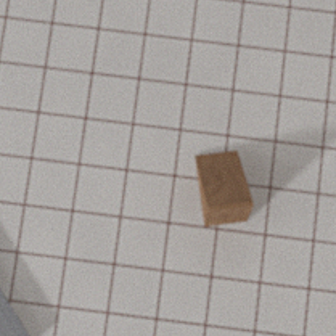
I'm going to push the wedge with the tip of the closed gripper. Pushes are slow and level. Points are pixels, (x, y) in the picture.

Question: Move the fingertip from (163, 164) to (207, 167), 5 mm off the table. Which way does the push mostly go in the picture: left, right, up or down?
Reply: right

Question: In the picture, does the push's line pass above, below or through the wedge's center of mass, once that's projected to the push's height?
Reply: Above it

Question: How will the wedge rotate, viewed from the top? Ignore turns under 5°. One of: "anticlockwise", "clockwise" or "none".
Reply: clockwise
